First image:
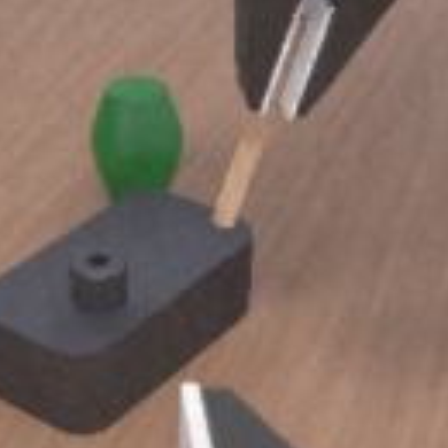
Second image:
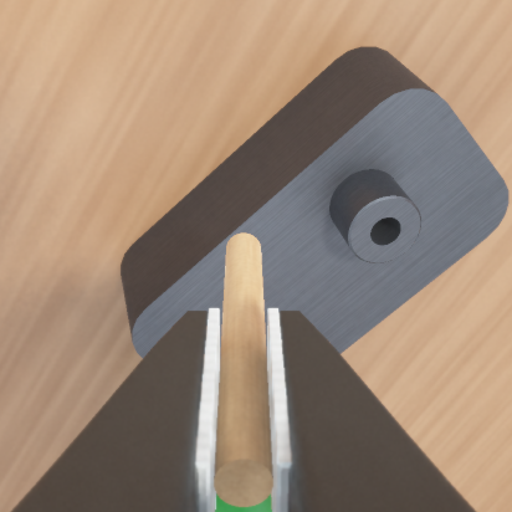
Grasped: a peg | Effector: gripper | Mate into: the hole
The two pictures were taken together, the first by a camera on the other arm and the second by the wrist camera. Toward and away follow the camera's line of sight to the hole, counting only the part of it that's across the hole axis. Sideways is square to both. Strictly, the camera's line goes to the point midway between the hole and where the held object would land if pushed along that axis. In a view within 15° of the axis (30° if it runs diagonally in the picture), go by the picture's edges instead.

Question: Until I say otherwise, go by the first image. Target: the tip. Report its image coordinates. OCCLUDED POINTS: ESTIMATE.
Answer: (223,220)

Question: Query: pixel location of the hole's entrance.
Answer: (98,260)

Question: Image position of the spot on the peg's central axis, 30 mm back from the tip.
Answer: (258,125)

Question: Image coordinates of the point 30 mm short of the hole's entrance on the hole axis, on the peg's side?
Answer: (95,158)

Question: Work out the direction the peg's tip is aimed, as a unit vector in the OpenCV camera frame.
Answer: [-0.20, 0.71, 0.68]

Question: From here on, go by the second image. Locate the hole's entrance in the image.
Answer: (385,231)

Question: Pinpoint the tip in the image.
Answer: (243,249)

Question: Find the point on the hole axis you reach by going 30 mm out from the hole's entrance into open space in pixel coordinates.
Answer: (452,322)

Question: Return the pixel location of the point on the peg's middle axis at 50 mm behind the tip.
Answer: (243,418)

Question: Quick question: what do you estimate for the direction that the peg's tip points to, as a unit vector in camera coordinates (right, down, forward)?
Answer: [0.00, -0.42, 0.91]

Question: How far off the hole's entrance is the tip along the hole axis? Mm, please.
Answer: 12.6 mm

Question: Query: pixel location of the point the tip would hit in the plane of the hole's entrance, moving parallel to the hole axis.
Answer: (228,213)

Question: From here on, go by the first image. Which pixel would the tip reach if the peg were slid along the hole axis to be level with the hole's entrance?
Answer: (222,262)

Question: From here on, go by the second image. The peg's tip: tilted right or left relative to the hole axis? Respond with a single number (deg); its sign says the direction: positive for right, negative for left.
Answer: 6

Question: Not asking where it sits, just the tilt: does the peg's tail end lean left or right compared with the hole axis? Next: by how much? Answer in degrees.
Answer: Left, 6°

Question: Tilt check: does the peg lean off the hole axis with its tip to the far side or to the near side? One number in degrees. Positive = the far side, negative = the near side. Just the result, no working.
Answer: 15

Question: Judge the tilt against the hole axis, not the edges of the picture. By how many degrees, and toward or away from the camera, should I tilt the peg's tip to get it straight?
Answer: 15 degrees, toward the camera.

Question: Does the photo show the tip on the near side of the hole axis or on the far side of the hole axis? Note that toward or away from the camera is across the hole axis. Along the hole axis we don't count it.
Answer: Near side

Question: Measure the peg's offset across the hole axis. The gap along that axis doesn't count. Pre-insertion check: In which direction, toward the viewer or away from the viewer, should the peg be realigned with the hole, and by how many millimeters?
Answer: Away from the viewer, 22.0 mm

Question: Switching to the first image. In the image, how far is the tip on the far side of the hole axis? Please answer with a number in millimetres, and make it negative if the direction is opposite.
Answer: -0.7

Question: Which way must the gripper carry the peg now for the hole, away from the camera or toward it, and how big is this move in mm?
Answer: Away from the camera, 0.7 mm.
